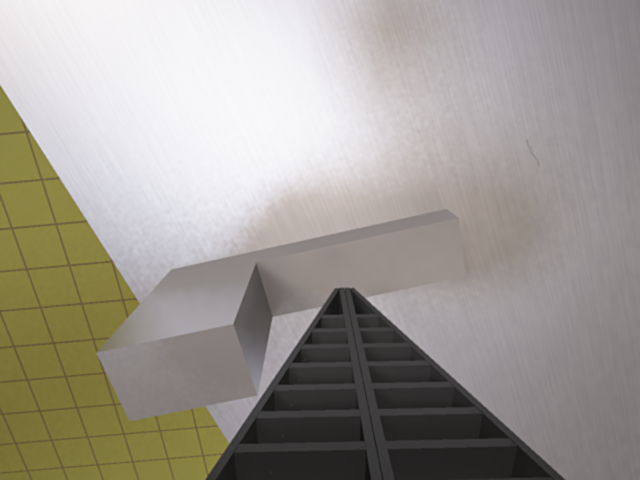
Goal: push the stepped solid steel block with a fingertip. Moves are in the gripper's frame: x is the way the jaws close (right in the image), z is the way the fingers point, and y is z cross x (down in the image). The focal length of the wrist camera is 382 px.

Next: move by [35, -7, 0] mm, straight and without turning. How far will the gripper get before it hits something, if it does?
All the way

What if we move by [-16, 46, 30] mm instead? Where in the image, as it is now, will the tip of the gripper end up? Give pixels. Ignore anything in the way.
[303, 363]

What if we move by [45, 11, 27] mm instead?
[445, 294]

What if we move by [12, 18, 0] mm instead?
[377, 348]

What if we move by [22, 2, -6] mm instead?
[410, 315]
